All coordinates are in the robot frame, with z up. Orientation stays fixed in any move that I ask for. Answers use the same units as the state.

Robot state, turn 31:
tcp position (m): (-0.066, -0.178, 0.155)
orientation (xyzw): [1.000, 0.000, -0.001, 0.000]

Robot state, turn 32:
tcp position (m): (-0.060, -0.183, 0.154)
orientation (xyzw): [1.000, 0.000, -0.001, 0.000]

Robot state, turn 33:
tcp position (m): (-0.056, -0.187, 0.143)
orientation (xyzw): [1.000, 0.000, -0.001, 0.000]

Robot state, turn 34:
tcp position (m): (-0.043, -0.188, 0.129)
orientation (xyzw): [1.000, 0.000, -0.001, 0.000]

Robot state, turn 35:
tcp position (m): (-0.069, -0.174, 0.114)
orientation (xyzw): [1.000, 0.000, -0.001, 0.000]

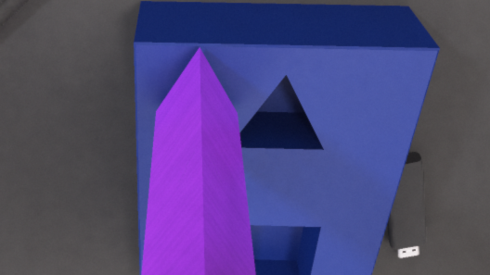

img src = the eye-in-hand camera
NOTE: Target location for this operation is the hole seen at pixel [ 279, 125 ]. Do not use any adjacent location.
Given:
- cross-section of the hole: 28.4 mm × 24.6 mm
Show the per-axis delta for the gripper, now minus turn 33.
(-0.013, 0.013, -0.029)
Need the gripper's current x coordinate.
-0.069 m
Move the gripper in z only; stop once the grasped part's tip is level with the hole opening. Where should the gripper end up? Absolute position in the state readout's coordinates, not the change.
(-0.069, -0.174, 0.113)
